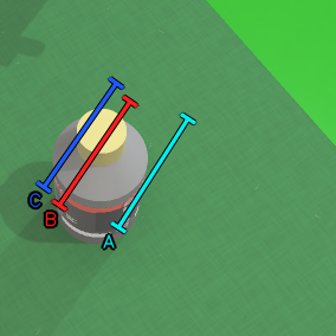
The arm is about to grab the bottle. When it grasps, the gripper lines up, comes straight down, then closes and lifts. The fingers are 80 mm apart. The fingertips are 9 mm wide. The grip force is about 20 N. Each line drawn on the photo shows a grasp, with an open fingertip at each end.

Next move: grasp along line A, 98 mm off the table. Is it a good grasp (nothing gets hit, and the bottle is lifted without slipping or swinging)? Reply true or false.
false
